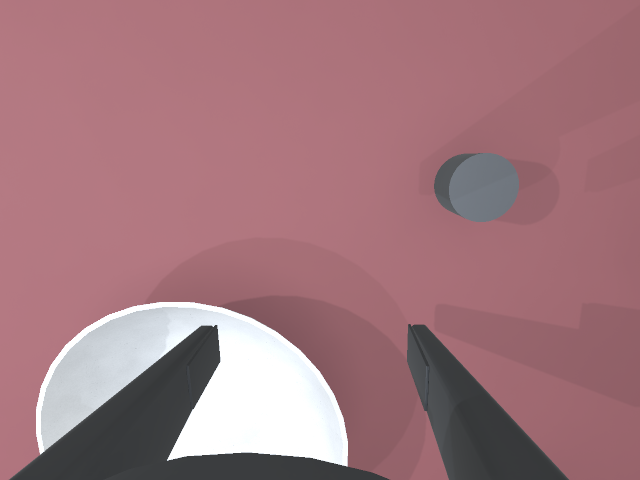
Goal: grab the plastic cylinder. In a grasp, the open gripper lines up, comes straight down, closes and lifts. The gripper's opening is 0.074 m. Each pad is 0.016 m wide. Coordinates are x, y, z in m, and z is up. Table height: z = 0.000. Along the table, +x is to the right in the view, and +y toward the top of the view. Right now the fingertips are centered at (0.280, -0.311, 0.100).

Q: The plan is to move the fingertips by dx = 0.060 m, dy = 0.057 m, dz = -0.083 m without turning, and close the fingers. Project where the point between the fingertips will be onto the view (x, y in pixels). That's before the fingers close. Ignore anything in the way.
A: (425, 182)

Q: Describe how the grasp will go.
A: A finger hits the plastic cylinder on the way in.
